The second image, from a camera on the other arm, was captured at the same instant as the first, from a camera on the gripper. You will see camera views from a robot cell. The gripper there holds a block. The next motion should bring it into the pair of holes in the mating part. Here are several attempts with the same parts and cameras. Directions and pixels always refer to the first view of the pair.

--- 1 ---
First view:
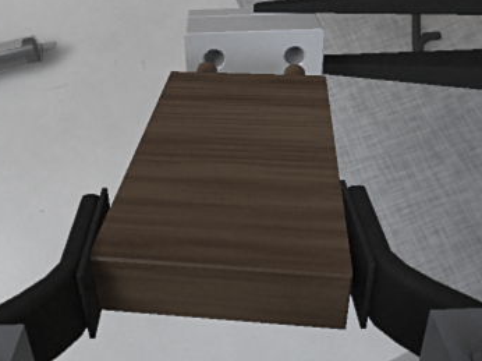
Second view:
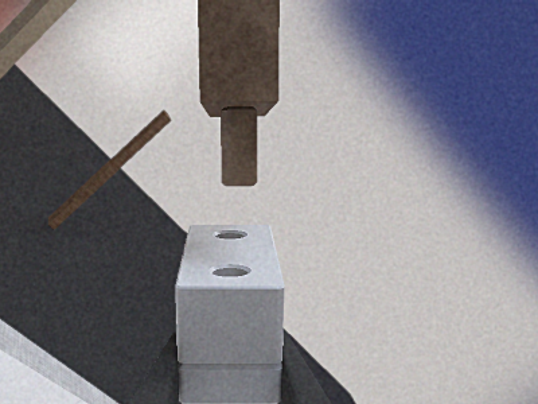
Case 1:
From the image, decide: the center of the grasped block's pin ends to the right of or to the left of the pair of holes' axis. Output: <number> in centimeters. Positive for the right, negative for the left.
-0.19
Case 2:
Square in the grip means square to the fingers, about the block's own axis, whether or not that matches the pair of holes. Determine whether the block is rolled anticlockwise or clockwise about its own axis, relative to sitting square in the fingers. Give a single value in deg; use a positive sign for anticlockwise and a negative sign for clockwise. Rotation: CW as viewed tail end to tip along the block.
0
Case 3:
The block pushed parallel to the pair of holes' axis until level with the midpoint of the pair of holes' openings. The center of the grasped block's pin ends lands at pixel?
(247, 53)

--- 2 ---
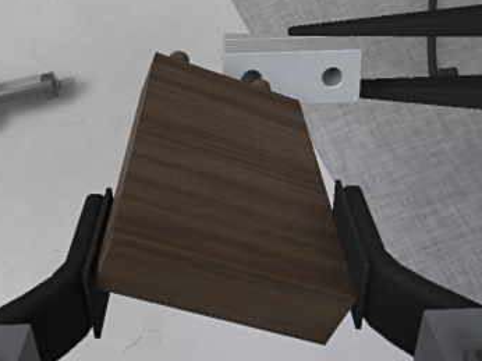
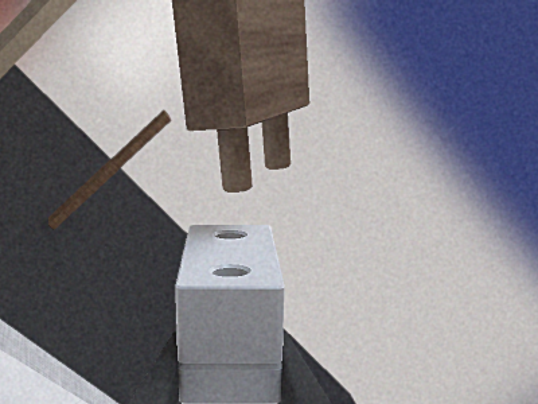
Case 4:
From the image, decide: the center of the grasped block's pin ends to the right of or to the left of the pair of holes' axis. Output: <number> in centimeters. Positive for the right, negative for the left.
-2.20
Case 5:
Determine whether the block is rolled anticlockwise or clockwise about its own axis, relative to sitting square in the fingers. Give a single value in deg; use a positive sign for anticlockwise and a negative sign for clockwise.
-23
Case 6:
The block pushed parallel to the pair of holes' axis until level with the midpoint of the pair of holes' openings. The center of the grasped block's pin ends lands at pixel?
(219, 62)

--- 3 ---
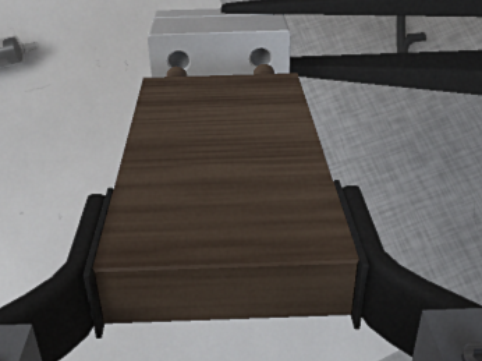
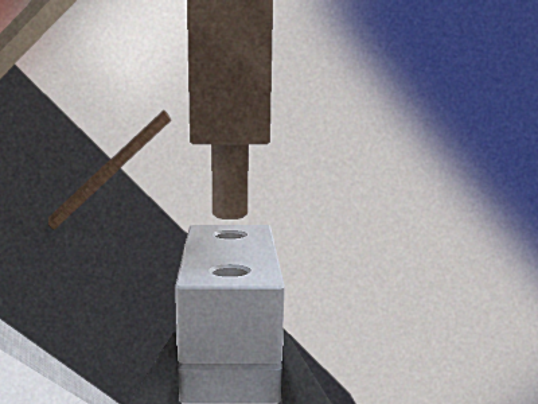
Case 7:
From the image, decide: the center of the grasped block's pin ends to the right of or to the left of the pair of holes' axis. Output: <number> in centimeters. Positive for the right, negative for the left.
0.00
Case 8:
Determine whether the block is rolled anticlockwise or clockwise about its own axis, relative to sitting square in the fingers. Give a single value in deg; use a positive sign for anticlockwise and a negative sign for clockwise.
0
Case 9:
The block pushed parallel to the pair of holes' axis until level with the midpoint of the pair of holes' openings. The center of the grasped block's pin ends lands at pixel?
(219, 59)

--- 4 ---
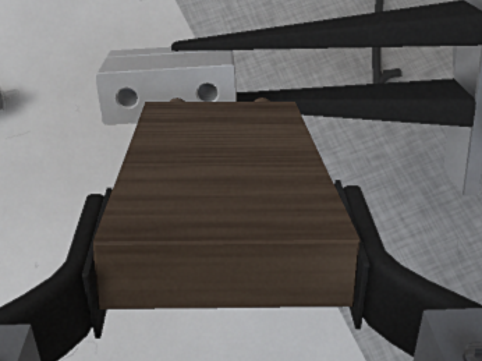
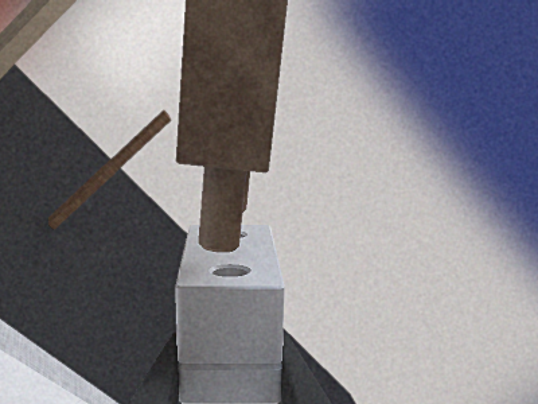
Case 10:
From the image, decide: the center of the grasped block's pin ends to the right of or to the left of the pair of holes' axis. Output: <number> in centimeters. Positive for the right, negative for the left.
+1.70
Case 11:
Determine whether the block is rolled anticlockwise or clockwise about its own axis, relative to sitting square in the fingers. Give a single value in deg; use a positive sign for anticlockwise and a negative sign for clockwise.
-2
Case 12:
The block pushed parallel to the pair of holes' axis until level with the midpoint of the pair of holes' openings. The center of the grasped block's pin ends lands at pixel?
(219, 95)

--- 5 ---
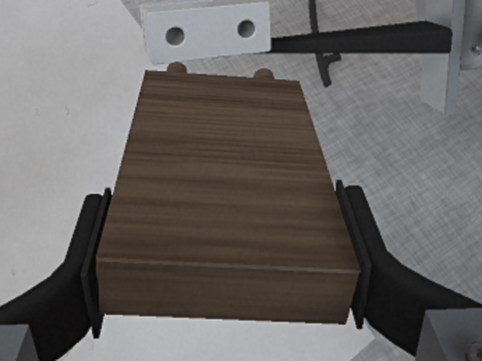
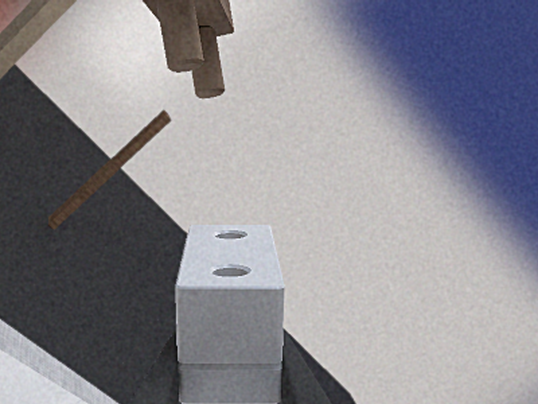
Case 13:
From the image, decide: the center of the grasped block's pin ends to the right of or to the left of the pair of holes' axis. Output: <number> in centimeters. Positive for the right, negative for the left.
-0.51
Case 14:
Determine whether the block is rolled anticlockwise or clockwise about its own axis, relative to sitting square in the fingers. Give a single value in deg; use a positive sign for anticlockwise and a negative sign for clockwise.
-6
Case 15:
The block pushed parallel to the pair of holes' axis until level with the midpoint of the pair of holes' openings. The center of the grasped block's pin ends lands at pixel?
(198, 50)
